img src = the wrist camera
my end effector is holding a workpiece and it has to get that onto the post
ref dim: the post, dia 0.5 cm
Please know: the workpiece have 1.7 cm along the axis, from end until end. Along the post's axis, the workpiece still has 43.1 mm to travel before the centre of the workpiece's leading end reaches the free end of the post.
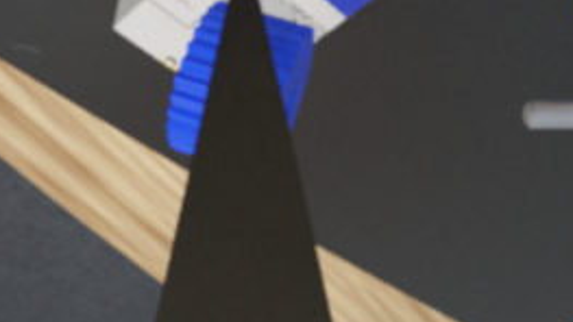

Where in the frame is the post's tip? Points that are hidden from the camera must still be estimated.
[526, 115]

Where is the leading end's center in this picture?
[290, 103]

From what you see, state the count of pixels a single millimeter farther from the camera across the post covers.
1.9

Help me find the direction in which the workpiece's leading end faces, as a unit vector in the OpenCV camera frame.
[0.94, 0.29, -0.19]

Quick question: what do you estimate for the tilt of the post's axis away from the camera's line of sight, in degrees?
70°

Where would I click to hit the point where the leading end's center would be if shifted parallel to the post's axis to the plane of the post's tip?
[529, 104]

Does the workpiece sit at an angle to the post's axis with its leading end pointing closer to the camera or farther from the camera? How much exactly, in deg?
Closer, 11°

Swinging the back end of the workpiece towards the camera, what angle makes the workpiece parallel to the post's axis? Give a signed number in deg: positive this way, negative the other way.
+11

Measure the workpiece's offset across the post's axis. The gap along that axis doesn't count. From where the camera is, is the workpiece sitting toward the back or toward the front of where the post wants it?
front

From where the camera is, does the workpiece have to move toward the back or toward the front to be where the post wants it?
back

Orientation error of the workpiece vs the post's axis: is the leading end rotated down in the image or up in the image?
Down

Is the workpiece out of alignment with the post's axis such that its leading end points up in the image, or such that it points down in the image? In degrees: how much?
Down, 17°
